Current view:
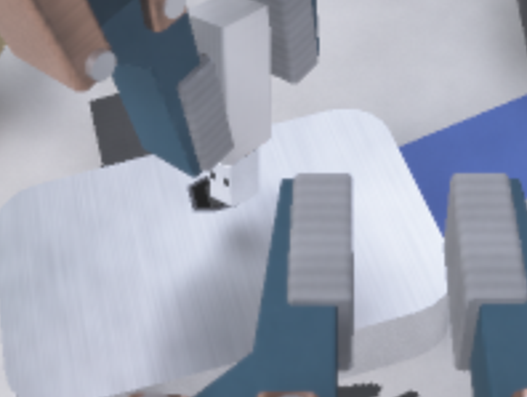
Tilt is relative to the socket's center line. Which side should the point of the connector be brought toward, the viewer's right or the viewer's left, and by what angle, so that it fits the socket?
The viewer's right, 7°
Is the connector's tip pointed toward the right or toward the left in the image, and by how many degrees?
Toward the left, 7°
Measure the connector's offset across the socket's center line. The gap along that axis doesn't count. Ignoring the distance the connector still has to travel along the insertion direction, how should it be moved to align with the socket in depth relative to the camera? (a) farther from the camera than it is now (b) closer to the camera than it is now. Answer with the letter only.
a
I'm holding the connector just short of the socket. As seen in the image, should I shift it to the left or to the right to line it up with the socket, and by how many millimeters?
To the left, 4.2 mm
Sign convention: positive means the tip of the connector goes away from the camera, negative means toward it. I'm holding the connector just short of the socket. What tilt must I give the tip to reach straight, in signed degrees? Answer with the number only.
10
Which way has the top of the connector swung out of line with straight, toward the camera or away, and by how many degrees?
Away from the camera, 10°
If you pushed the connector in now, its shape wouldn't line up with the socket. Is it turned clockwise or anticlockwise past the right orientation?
It's turned anticlockwise past it.
